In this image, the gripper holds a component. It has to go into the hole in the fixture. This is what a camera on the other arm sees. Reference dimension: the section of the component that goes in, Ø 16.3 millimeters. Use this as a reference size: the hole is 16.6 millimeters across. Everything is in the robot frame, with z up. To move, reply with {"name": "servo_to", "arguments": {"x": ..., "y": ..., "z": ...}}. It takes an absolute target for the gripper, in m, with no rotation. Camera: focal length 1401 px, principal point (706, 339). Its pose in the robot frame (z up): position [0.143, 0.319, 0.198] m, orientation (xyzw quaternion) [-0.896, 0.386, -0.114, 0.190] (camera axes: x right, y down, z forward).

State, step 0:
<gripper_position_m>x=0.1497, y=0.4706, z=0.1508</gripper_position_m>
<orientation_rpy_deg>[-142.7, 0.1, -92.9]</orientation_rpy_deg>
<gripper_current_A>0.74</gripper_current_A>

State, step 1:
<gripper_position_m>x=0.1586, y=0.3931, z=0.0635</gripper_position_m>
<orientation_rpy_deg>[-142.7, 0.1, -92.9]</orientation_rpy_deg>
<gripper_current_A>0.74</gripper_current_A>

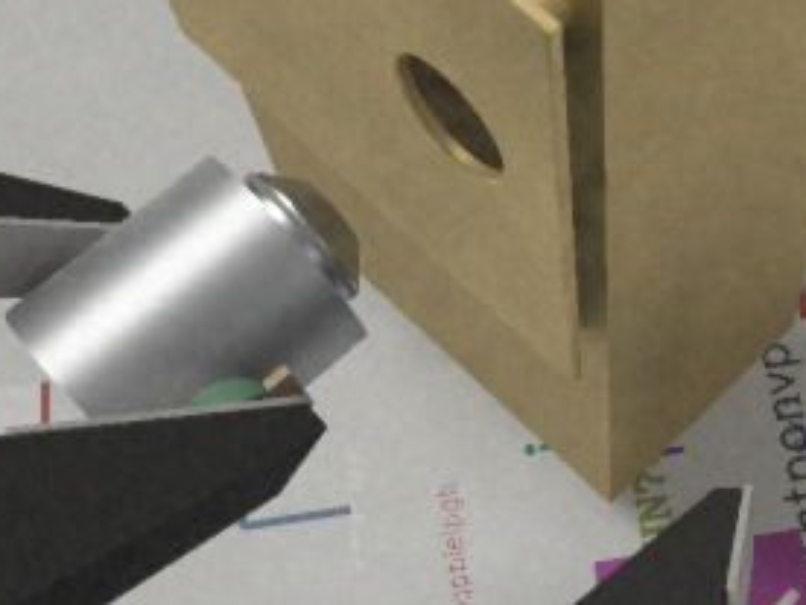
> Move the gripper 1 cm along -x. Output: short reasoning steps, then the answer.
Now at x=0.1586, y=0.3931, z=0.0635
Move by x=-0.0100, y=0.0000, z=0.0000
x: 0.1586 - 0.0100 = 0.1486
y: 0.3931 + 0.0000 = 0.3931
z: 0.0635 + 0.0000 = 0.0635
So: {"name": "servo_to", "arguments": {"x": 0.1486, "y": 0.3931, "z": 0.0635}}
